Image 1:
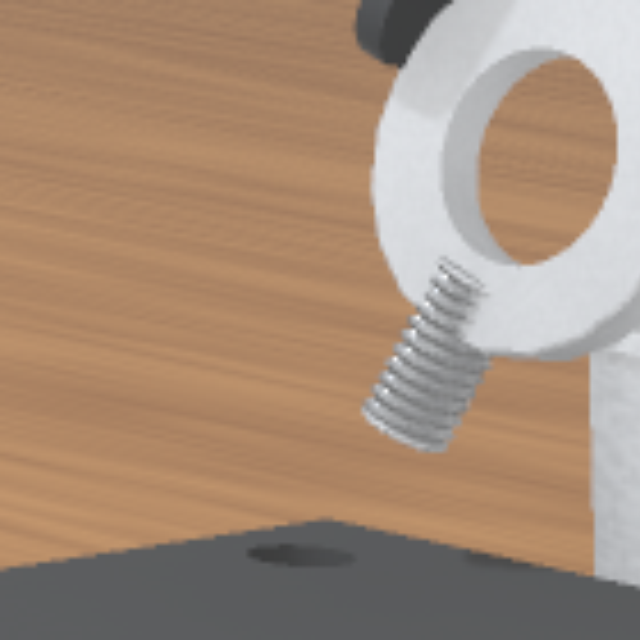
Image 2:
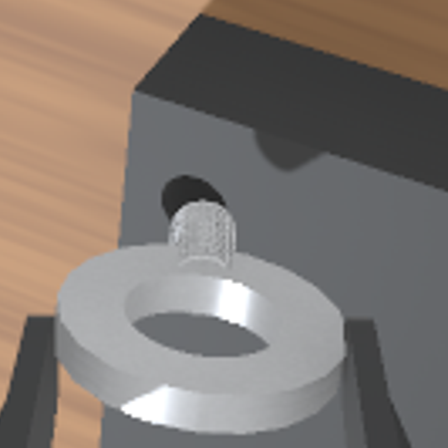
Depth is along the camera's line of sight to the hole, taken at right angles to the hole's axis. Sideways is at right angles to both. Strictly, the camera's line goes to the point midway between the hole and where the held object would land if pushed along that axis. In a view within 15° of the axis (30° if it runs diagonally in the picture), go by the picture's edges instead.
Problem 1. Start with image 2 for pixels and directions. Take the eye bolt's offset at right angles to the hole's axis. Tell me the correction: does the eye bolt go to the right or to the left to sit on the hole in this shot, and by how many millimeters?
To the left, 2.5 millimeters

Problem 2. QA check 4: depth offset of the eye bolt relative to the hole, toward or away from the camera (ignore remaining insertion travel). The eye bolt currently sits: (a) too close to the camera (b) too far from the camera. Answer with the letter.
a

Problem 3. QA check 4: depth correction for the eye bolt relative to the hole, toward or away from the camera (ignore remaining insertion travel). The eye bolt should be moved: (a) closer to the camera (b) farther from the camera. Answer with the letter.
b

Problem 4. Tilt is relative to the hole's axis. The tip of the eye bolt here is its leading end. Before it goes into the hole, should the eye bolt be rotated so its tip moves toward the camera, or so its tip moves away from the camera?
It should be rotated so its tip moves toward the camera.

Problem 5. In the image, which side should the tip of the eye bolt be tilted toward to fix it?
Right

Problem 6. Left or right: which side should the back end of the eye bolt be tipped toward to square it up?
Left

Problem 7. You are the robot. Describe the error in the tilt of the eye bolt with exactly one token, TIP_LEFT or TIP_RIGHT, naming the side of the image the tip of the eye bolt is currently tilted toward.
TIP_LEFT
